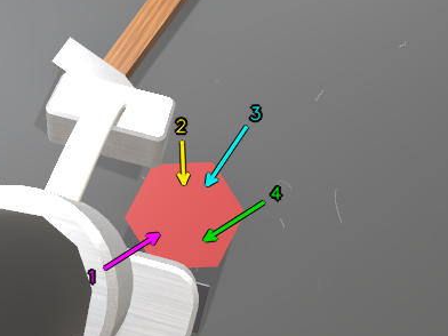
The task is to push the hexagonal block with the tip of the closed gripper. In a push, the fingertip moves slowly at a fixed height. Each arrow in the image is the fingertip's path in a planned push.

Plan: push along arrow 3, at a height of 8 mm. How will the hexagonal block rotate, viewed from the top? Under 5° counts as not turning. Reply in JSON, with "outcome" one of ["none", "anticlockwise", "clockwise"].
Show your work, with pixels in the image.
The push goes from [246, 127] to [207, 184].
In the image, it goes mostly down.
The center of mass is at [185, 216].
The push's line passes through the center of mass.
Pushing down, through the center of mass, slides it with almost no turn.
Answer: {"outcome": "none"}
